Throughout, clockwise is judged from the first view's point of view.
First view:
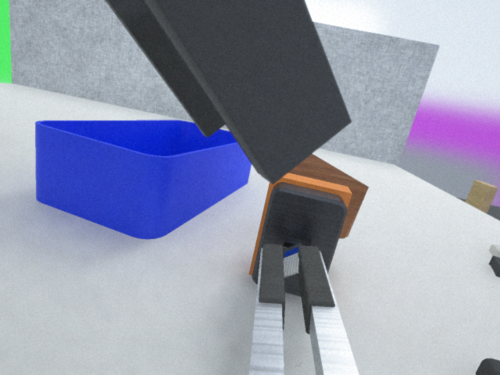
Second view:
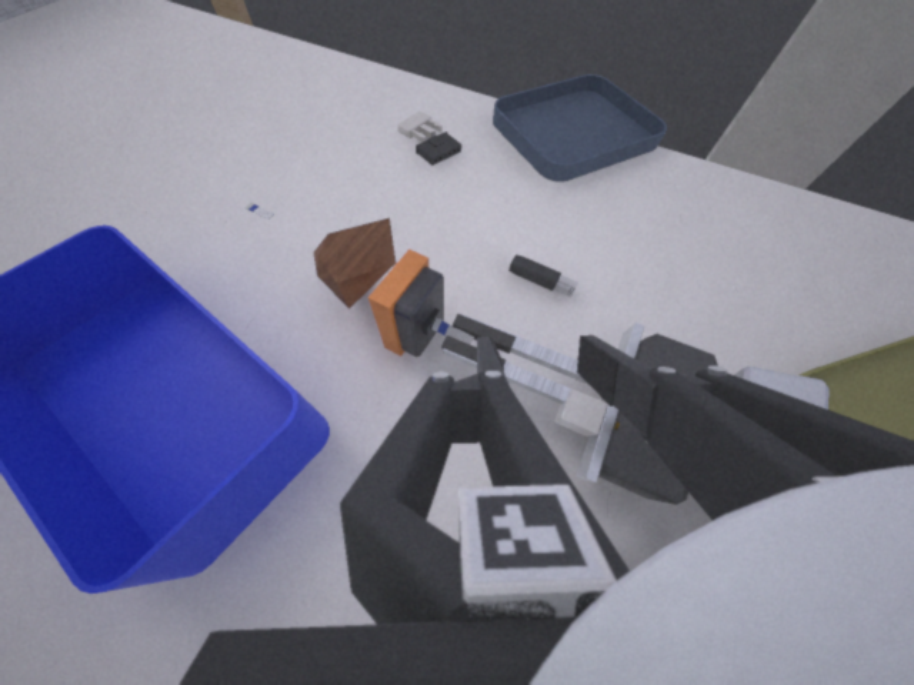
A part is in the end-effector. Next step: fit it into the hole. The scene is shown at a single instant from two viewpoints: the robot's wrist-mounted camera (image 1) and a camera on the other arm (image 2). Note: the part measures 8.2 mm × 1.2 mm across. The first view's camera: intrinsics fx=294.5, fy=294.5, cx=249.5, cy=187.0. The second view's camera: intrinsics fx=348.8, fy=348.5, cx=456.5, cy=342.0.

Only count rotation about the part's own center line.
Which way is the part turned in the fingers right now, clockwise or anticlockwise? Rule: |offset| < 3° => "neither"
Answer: Anticlockwise

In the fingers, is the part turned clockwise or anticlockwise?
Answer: Anticlockwise
